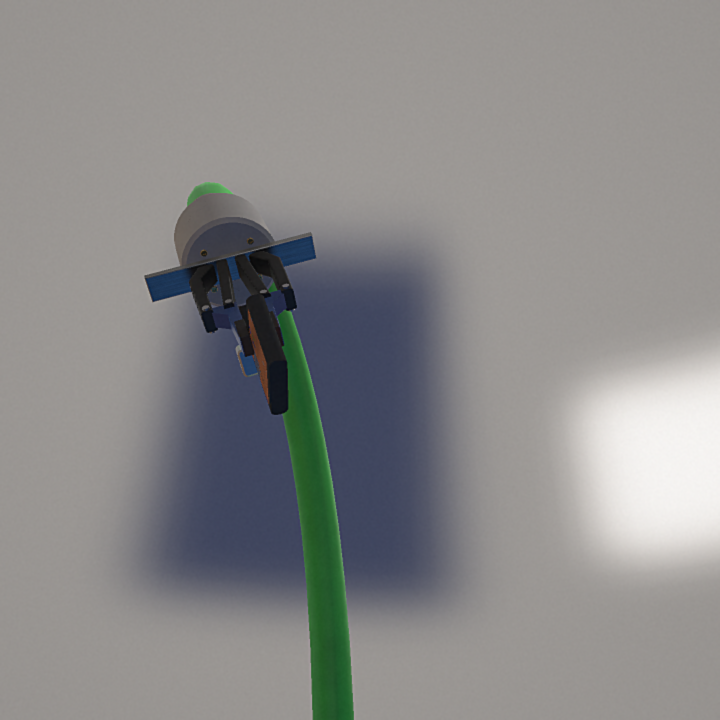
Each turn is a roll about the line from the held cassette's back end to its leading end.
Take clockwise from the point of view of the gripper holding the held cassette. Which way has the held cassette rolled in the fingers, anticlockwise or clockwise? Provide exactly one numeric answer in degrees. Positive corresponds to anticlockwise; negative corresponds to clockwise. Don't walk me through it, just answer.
6

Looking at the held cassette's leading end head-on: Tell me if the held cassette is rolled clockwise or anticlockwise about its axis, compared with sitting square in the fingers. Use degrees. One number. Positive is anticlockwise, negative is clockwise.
-6

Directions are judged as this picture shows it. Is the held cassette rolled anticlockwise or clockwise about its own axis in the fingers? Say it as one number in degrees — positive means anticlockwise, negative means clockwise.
-6
